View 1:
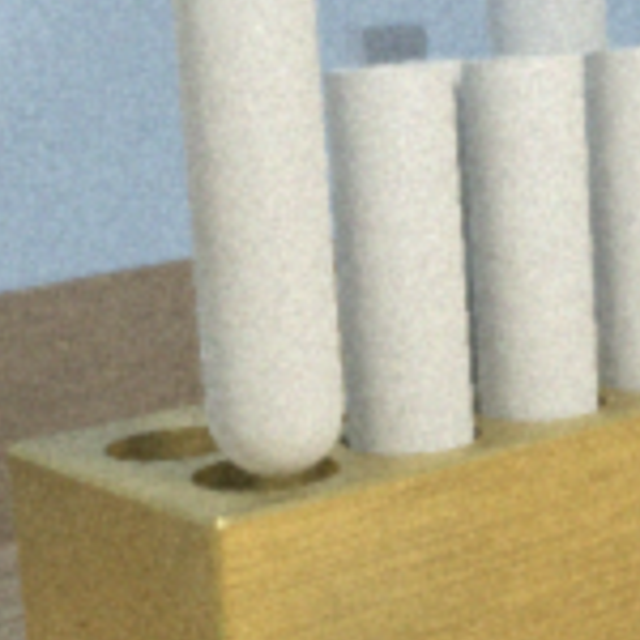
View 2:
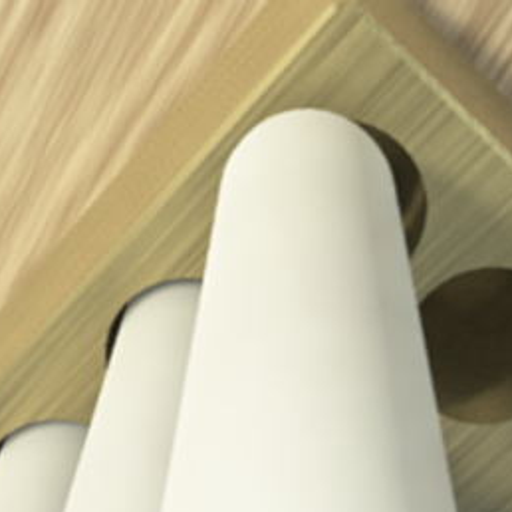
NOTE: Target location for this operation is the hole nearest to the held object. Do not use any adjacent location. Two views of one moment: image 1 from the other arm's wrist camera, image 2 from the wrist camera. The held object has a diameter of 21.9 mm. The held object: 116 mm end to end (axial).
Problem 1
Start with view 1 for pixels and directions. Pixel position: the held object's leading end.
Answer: [279, 473]
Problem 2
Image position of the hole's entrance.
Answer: [266, 471]
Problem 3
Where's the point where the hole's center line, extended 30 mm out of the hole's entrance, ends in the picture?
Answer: [251, 292]
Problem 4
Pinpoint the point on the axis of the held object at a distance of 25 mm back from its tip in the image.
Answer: [268, 320]
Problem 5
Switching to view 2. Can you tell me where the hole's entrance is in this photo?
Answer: [335, 210]
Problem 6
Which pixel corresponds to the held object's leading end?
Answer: [307, 173]
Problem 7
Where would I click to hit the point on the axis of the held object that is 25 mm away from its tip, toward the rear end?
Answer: [308, 239]
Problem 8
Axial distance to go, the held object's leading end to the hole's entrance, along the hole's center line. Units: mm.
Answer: 1.2 mm
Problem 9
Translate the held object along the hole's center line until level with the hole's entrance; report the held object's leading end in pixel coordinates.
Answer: [307, 171]
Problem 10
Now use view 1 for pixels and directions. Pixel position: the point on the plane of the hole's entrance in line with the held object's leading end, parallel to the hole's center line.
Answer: [280, 480]
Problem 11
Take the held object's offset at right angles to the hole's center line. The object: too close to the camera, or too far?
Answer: Too close
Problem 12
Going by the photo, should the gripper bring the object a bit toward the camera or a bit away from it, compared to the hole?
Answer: A bit away from the camera, 6.2 mm.
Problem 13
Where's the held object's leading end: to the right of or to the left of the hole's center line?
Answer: Right
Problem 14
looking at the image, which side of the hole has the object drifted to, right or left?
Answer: right
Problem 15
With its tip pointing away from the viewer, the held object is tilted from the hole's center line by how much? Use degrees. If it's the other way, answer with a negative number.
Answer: -0.1
